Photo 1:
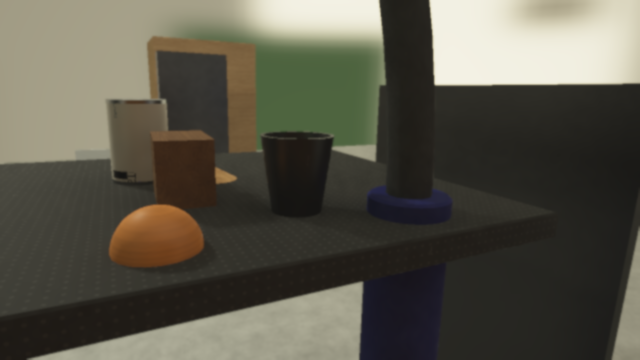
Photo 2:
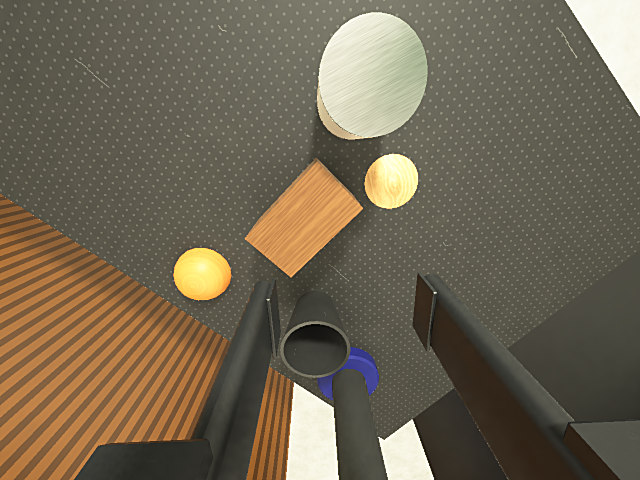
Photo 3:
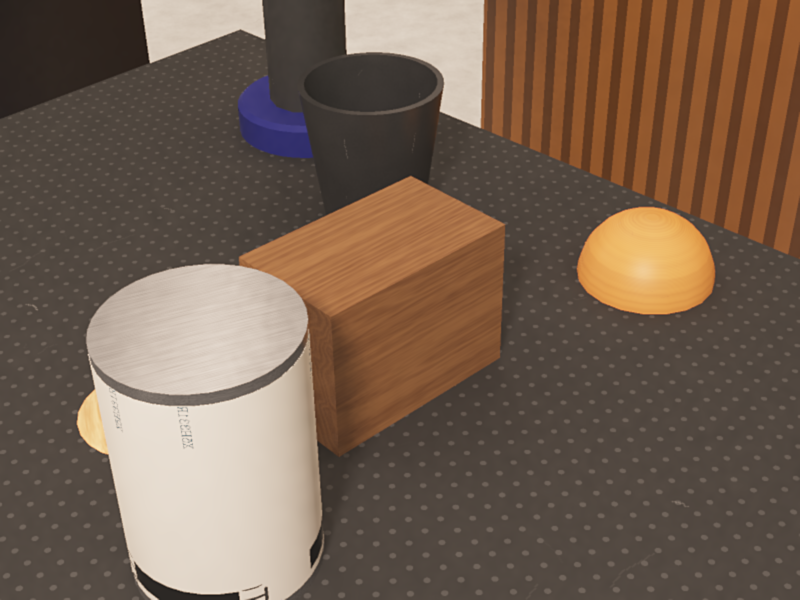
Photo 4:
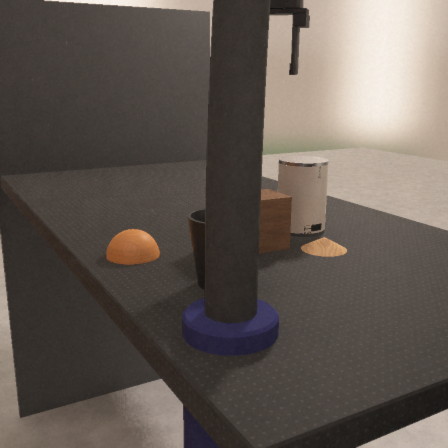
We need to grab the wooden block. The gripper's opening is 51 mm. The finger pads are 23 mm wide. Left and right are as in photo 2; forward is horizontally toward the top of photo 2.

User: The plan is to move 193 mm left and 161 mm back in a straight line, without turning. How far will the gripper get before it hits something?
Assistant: All the way
